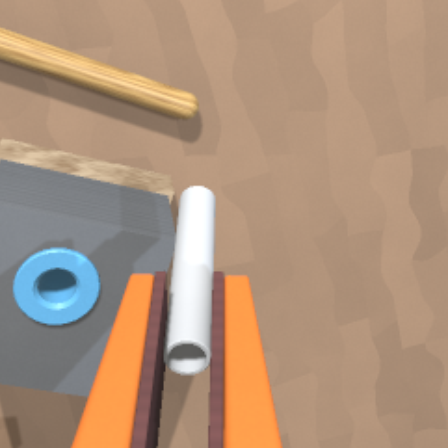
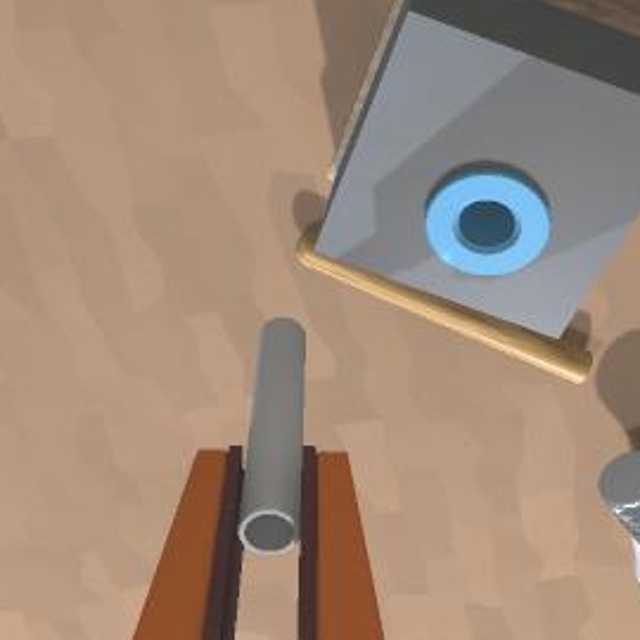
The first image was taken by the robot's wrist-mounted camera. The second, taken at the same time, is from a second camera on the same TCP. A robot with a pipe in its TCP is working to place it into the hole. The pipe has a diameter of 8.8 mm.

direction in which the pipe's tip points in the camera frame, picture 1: [0.01, -0.41, 0.91]
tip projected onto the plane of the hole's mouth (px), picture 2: (289, 314)
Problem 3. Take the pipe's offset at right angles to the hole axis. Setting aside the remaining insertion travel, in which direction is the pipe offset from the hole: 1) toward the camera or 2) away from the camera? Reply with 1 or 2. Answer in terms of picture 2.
2
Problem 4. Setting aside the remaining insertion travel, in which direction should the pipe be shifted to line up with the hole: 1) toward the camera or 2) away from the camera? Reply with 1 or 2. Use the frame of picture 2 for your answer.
1
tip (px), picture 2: (282, 336)
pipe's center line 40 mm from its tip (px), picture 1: (189, 318)
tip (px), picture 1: (197, 201)
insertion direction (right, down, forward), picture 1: [-0.16, -0.27, 0.95]
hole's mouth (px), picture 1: (57, 288)
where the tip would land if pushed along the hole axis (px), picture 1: (194, 189)
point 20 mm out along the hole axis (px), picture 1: (51, 337)
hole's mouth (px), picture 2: (486, 226)
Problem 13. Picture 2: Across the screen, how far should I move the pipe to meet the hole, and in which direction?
33.1 mm to the right
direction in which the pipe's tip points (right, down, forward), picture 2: [0.01, -0.41, 0.91]
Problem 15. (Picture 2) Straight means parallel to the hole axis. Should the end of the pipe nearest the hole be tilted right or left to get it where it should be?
right
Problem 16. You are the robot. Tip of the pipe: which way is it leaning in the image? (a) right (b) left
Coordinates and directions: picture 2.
b
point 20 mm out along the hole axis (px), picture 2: (485, 297)
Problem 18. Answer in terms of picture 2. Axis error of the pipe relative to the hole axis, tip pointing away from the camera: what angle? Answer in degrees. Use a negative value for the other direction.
9
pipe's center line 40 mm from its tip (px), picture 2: (272, 483)
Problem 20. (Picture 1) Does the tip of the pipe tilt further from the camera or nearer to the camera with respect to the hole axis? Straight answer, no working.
nearer
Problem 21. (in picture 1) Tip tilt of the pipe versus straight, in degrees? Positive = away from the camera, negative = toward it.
-8°
